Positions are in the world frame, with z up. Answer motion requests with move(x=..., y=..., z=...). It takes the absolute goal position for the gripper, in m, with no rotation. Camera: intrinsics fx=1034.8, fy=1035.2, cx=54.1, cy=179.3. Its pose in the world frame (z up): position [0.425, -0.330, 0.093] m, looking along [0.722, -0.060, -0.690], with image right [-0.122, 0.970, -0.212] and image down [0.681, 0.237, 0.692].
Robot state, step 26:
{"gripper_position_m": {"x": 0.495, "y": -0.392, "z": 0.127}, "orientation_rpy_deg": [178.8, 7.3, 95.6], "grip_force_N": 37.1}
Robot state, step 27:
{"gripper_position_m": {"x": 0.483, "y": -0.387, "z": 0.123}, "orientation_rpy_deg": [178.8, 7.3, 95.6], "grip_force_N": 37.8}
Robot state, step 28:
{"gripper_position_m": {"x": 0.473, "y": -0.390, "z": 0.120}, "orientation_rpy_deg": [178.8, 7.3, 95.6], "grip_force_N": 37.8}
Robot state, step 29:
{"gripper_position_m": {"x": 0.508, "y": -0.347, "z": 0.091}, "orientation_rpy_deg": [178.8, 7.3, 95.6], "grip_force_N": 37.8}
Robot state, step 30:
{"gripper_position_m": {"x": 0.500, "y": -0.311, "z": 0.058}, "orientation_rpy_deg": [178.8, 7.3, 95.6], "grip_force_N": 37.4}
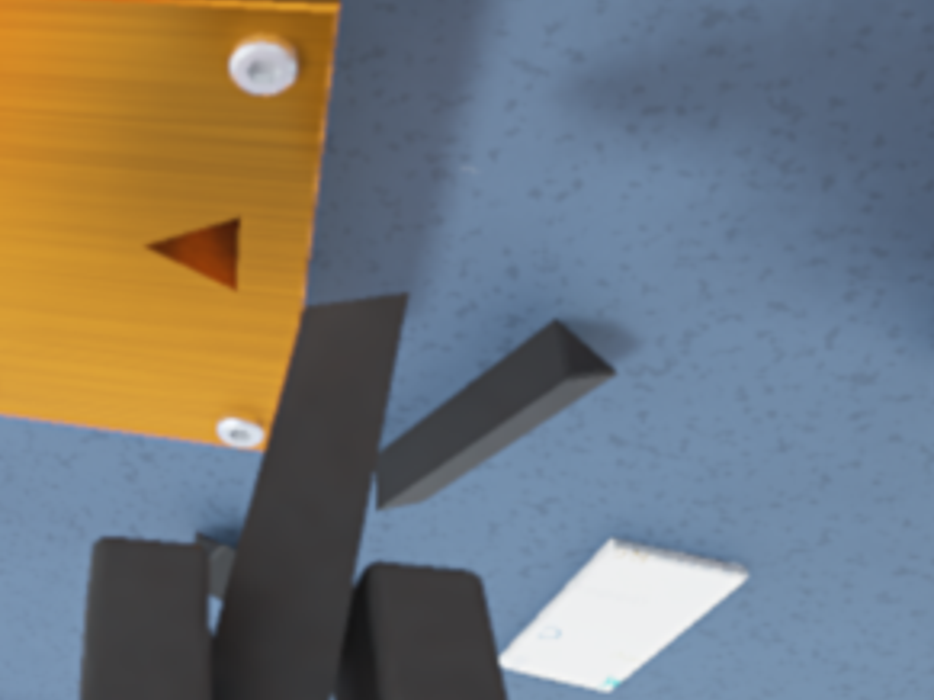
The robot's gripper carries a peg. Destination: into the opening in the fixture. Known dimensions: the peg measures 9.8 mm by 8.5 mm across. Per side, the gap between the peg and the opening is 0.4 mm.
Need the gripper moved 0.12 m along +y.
move(x=0.500, y=-0.191, z=0.058)
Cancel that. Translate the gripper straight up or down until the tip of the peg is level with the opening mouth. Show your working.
Now at {"x": 0.500, "y": -0.311, "z": 0.058}
Move by {"x": 0.000, "y": 0.000, "z": -0.009}
x: 0.500 + 0.000 = 0.500
y: -0.311 + 0.000 = -0.311
z: 0.058 - 0.009 = 0.049
So: move(x=0.500, y=-0.311, z=0.049)
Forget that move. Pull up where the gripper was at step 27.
{"x": 0.483, "y": -0.387, "z": 0.123}
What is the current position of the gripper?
{"x": 0.500, "y": -0.311, "z": 0.058}
